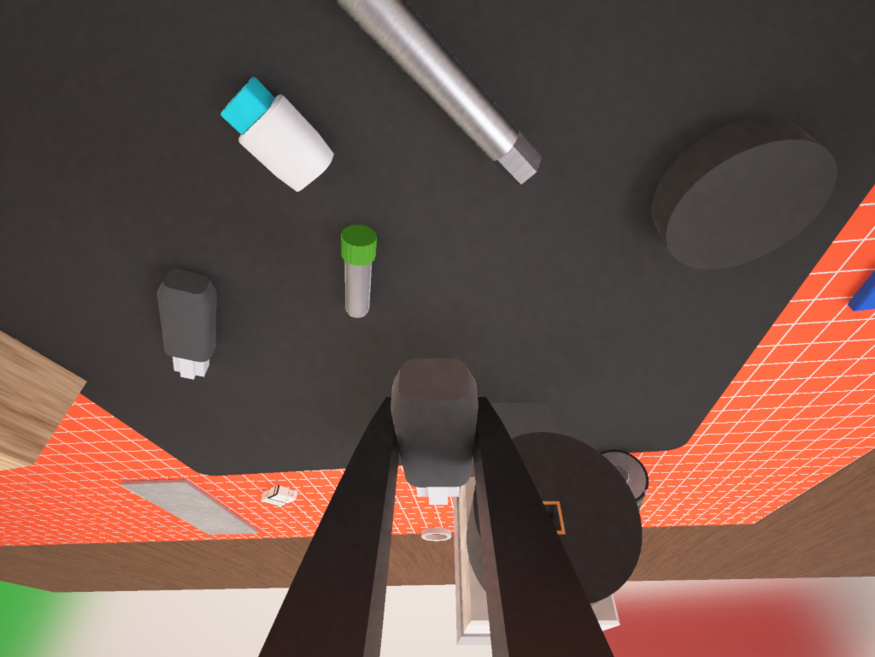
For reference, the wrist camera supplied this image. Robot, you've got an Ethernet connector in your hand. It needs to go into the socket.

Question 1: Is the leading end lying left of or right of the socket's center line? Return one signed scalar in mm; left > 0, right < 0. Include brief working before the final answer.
Leading end at [438, 485], socket at [537, 517]
Gap along the axis ≈ 2.2 mm
Pushed straight in, it lands at [438, 487]
Its miss has a component of 103.8 px left
Scale that way ≈ 3.62 px/mm
Offset = 103.8 / 3.62 = 28.7 mm
Answer: +28.7
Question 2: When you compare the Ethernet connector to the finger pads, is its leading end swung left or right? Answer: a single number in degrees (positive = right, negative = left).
+1
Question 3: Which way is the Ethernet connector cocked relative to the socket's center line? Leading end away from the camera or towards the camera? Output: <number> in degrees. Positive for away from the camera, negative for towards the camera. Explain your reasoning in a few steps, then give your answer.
If it were straight, the Ethernet connector would be seen about 20° from end-on
It's seen about 20° from end-on
Its rear end leans 20 - 20 = 0°
Answer: 0
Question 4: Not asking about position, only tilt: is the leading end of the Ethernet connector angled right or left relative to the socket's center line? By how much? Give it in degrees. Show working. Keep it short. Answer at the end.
Leading end at [438, 485]
50 mm back along its center line: [434, 392]
If it were straight, that would be at [439, 391]
The difference has a component of 4.4 px left
At about 5.05 px/mm, that's 4.4 / 5.05 = 0.9 mm
Its rear end leans asin(0.9 / 50) = 1° that way, so its leading end points right
Answer: right, 1°
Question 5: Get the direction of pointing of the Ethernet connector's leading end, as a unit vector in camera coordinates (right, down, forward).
[0.02, 0.64, 0.77]
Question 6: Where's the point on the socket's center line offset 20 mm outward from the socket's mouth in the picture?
[553, 491]
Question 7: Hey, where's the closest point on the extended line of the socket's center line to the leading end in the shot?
[539, 514]
